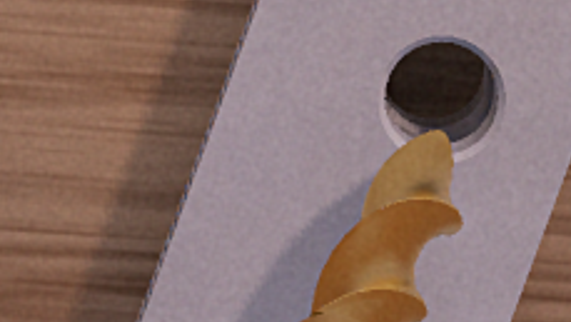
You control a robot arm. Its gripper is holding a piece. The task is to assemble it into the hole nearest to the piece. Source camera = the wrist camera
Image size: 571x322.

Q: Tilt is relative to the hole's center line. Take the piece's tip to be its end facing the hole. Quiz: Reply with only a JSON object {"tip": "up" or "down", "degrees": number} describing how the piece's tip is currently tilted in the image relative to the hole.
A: {"tip": "up", "degrees": 3.0}
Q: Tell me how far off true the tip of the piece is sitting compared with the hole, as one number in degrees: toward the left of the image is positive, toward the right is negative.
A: -11.2°
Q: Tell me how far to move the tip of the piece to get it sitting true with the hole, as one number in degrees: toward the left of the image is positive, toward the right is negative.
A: 11.2°
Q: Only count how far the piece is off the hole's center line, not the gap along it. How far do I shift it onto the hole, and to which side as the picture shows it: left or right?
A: 1.7 mm to the right
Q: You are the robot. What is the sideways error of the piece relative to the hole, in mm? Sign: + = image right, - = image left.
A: -1.7 mm
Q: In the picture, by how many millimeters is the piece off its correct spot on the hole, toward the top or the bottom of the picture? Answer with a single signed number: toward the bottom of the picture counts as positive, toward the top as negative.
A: +6.8 mm
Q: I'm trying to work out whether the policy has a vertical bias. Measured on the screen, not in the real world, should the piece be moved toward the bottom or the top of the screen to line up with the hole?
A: Top
